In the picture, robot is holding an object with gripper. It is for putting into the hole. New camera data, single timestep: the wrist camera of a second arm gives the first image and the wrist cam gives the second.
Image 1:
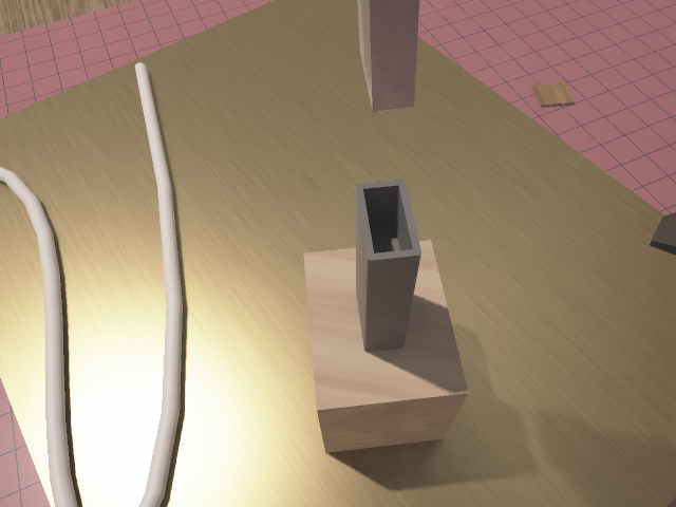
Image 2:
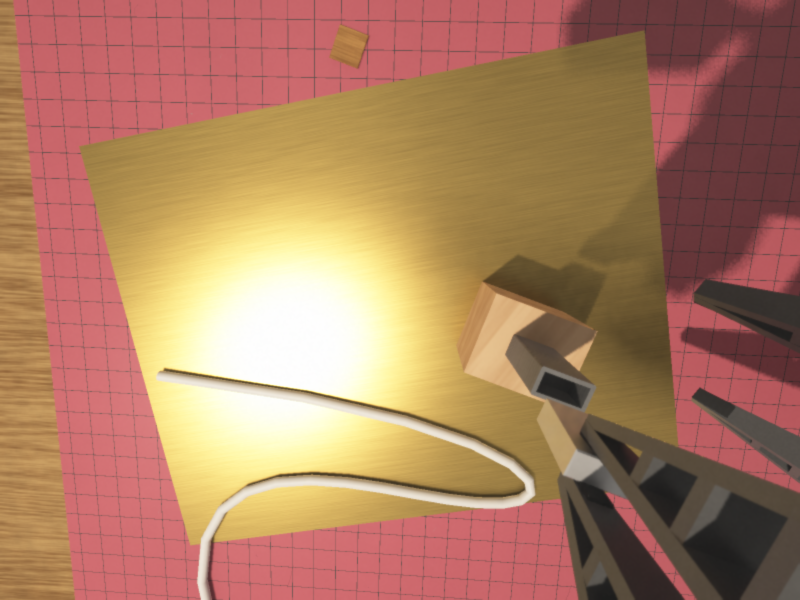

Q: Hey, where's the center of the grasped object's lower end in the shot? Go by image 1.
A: (385, 80)
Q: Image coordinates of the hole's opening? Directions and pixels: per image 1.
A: (387, 217)
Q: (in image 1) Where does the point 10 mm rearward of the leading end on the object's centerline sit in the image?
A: (385, 31)
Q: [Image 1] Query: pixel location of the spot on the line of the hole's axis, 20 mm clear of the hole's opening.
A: (392, 154)
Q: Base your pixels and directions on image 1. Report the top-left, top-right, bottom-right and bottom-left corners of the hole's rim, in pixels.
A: (363, 188), (398, 185), (413, 249), (374, 253)
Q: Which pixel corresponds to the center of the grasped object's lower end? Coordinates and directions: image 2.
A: (568, 418)
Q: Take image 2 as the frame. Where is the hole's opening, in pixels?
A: (563, 390)
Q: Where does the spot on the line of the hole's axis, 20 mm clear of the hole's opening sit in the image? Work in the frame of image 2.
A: (583, 413)
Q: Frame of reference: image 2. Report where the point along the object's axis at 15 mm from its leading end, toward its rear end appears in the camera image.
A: (585, 445)
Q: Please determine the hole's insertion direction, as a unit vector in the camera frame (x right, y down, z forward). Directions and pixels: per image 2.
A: [0.05, -0.16, 0.99]
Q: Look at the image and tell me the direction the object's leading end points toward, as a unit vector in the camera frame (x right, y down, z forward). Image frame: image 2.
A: [0.09, -0.19, 0.98]
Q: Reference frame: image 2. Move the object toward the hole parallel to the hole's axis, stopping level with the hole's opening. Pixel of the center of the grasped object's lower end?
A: (540, 382)
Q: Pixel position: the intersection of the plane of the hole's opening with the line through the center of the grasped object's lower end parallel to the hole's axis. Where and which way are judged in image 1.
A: (379, 187)
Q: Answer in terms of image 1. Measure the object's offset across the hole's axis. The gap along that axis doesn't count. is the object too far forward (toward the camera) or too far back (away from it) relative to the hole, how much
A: too far back, 9 mm
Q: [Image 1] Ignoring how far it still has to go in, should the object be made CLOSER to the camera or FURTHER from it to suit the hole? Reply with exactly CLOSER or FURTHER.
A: CLOSER
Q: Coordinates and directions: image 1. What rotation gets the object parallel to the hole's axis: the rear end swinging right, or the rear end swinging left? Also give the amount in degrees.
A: 3 degrees right
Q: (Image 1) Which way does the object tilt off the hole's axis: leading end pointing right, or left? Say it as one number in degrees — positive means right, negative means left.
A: 3
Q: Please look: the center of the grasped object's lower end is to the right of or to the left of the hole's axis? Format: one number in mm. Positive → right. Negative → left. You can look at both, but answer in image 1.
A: -2
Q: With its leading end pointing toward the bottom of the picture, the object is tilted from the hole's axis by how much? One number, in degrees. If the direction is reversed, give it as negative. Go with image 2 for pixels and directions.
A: -2
